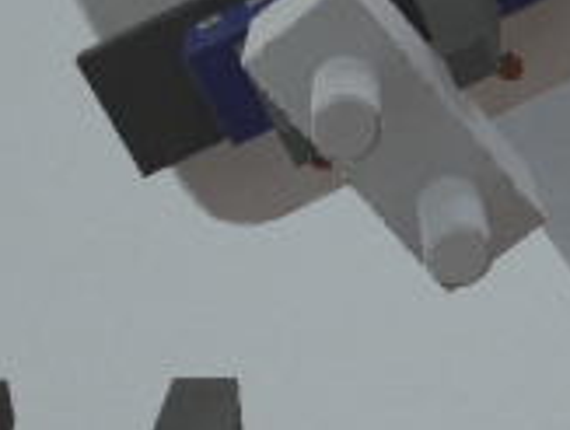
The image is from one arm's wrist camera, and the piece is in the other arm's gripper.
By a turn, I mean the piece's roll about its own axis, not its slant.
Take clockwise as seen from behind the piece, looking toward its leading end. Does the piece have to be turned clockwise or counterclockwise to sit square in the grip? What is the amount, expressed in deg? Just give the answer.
14° counterclockwise
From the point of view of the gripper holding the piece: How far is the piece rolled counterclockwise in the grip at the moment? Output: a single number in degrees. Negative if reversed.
-14
